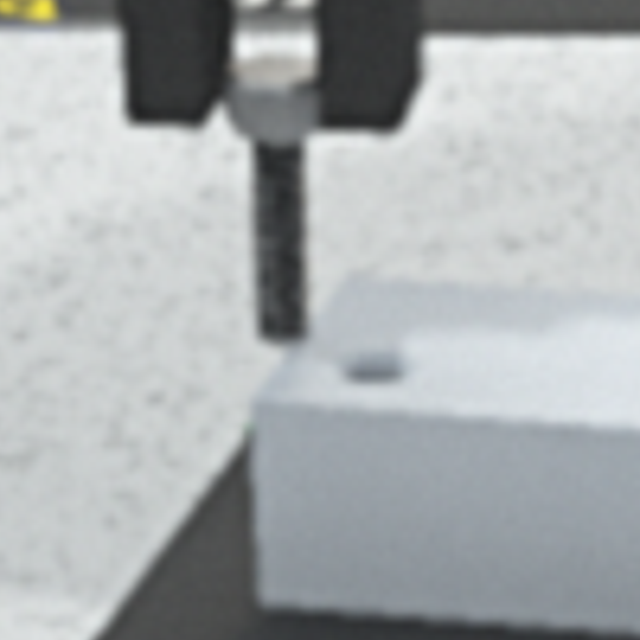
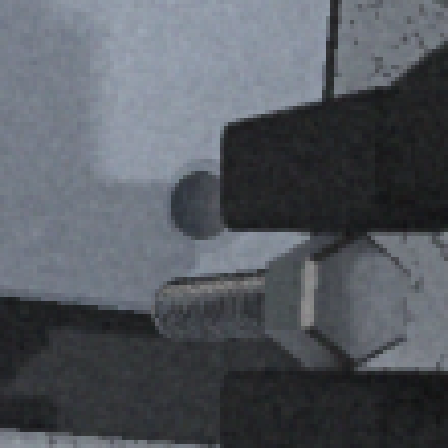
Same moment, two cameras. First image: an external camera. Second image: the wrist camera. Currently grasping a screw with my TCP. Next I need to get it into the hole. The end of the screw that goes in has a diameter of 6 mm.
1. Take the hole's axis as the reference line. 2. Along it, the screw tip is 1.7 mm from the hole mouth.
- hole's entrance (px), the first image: (374,367)
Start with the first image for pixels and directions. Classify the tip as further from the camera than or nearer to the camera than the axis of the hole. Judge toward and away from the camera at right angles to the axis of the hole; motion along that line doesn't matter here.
further
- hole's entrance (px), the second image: (207,205)
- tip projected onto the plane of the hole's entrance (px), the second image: (170,309)
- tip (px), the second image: (178,309)
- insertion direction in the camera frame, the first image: [-0.02, 0.87, 0.49]
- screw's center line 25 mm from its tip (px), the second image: (334,300)
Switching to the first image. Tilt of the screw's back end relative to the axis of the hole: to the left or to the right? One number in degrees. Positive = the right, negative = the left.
+1
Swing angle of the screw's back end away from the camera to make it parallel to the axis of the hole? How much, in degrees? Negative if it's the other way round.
+3
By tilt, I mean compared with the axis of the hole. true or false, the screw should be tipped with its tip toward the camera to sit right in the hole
true
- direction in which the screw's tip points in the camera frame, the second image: [-0.32, 0.04, 0.95]
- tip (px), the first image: (283,335)
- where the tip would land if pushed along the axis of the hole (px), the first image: (283,351)
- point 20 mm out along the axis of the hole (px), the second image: (318,190)
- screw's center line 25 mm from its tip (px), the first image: (277,100)
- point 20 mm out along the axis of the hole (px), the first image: (367,176)
